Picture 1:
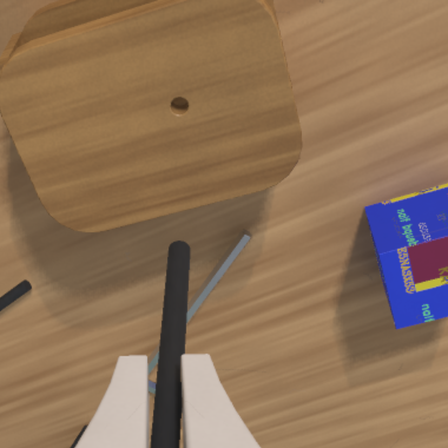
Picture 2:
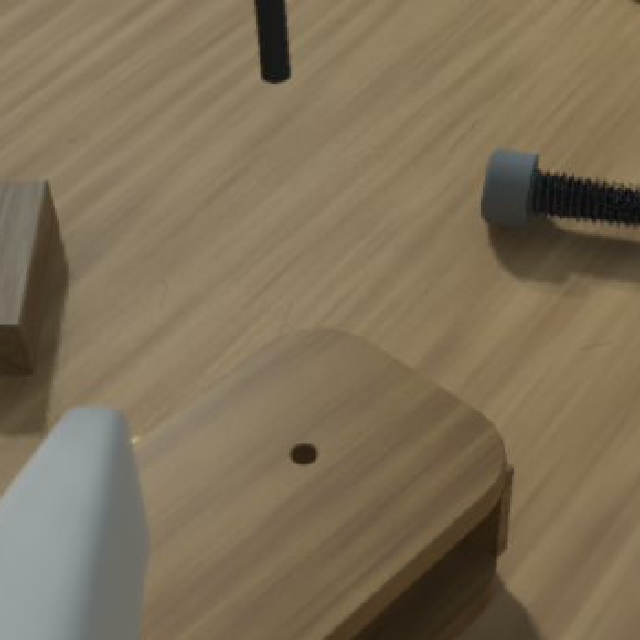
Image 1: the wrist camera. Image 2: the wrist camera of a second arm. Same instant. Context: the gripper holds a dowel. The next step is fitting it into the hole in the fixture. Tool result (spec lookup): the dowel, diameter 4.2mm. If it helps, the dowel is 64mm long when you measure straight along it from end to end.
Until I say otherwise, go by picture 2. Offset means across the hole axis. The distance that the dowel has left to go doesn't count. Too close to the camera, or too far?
Too far.
